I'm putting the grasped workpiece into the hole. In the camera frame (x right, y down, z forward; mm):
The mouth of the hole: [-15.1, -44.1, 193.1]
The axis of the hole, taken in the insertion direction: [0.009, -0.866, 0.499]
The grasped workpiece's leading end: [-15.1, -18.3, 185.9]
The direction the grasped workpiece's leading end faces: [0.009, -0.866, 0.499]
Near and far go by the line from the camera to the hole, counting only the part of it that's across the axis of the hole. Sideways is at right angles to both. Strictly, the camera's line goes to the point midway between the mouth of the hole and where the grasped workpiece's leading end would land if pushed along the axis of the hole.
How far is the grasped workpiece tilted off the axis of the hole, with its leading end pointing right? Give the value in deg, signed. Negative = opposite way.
0
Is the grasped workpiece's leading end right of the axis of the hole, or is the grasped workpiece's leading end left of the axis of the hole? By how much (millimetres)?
0.9 mm right
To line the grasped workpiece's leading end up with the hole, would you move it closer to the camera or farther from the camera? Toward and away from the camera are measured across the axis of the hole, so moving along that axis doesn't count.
Closer
